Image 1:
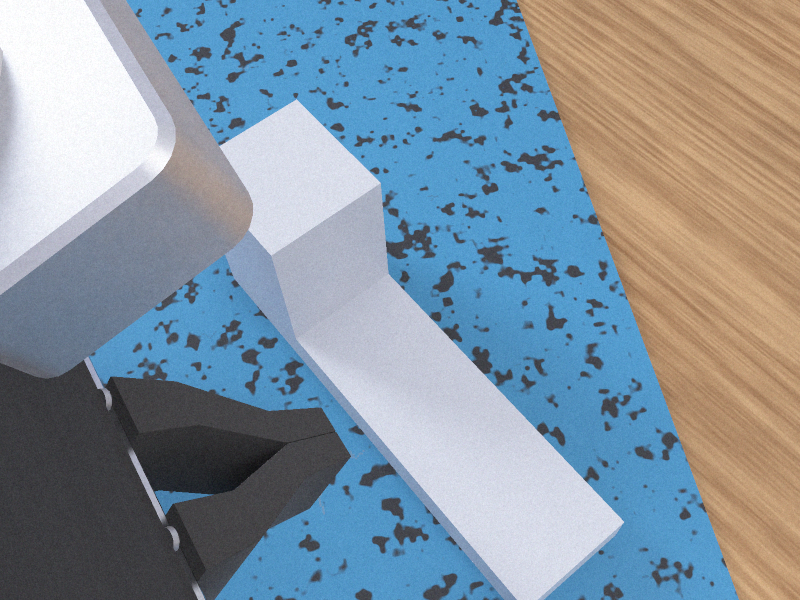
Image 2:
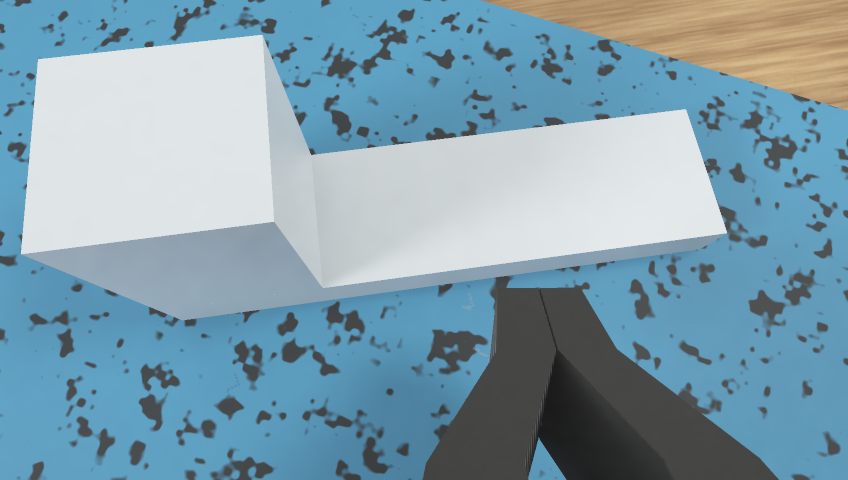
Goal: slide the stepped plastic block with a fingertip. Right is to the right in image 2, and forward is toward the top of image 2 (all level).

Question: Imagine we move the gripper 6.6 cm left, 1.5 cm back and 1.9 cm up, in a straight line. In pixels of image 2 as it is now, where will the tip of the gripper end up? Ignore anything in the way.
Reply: (128, 415)

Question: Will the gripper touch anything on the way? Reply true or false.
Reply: false
